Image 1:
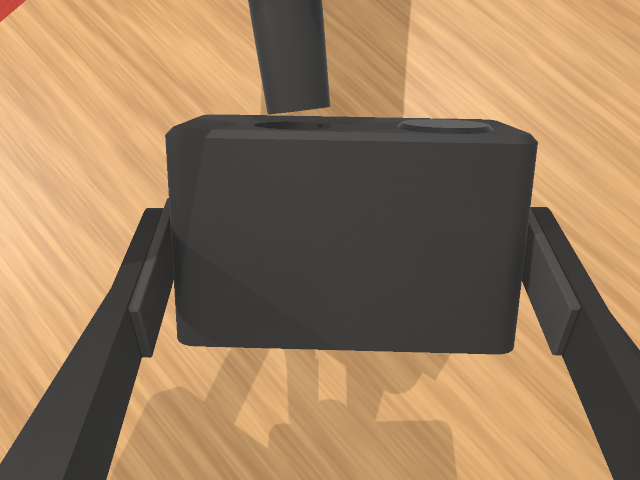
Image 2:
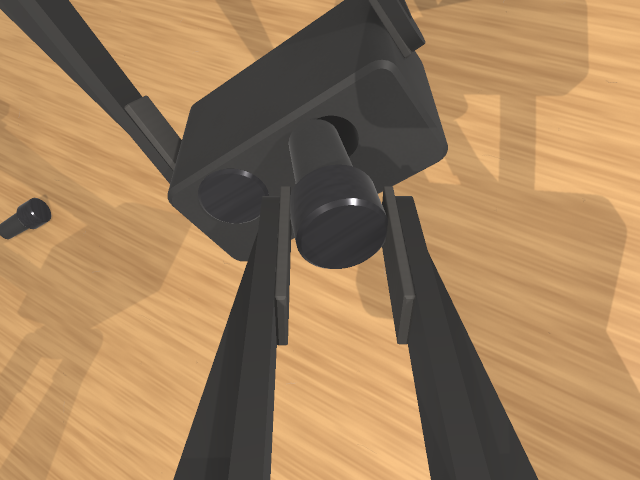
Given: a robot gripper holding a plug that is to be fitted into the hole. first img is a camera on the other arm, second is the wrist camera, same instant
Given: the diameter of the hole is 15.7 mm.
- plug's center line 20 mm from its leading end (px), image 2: x=327, y=186
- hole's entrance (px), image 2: x=330, y=140
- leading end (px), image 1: x=298, y=110
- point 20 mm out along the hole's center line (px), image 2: x=333, y=185
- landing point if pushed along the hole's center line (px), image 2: x=313, y=133
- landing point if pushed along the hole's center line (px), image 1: x=298, y=127

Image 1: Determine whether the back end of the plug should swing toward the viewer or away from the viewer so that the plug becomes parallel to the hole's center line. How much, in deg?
5.6° toward

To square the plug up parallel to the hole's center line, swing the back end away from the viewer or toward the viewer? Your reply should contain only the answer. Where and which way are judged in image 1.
toward

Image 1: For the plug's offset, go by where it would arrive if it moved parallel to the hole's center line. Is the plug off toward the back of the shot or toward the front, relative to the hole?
Toward the front

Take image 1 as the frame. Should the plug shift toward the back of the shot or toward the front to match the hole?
Toward the back
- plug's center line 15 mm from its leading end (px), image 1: x=289, y=38
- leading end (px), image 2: x=313, y=141
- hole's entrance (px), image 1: x=288, y=125
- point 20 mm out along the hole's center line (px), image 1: x=288, y=31

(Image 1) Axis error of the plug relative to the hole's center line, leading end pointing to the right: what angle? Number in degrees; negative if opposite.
7.4

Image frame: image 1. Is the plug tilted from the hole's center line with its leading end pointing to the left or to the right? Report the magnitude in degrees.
7.4° right

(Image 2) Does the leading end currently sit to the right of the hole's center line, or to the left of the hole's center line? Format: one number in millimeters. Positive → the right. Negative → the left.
-4.6

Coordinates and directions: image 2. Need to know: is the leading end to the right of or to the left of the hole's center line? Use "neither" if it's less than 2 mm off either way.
left
